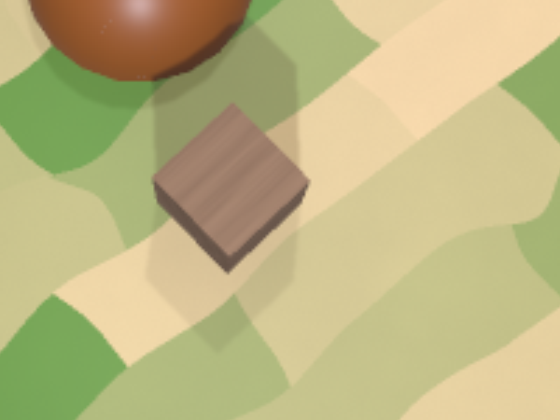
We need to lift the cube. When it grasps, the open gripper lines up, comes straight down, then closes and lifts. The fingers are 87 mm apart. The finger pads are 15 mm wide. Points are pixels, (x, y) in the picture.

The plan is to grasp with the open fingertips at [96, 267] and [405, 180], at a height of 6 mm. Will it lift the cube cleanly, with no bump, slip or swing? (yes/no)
yes
